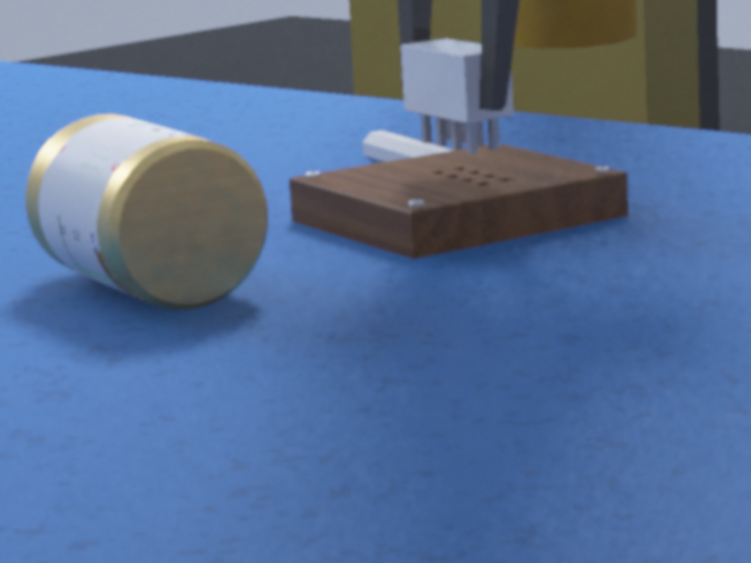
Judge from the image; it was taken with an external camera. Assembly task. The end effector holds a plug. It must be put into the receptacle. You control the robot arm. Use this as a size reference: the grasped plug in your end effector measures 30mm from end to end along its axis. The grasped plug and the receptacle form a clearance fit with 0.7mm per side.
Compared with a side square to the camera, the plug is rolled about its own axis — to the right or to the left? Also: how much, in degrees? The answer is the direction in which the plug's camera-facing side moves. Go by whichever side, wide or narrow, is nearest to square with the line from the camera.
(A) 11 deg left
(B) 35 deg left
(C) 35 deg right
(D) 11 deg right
C

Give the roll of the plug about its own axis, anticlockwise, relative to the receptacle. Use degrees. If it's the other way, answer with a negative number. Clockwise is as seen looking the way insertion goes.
1

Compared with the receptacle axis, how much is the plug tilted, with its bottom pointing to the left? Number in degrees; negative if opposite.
0

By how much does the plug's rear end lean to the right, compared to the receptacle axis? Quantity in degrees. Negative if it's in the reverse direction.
0

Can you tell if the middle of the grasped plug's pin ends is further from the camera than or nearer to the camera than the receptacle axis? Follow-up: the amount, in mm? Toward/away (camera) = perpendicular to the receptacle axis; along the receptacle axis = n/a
Hard to tell from this view: probably between 4.0 mm nearer and 7.0 mm further. A closer look or another angle would help.

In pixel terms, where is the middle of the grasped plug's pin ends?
(460, 145)

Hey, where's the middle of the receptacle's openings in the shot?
(472, 175)

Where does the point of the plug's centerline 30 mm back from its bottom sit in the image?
(455, 48)

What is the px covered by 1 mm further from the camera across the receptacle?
0.6

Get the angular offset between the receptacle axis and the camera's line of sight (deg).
79 deg

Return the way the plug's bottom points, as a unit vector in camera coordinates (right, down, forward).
[0.02, 0.98, 0.22]

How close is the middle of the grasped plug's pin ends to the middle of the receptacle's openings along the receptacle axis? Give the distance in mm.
10.0 mm

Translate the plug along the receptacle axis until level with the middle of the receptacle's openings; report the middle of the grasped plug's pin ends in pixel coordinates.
(461, 177)
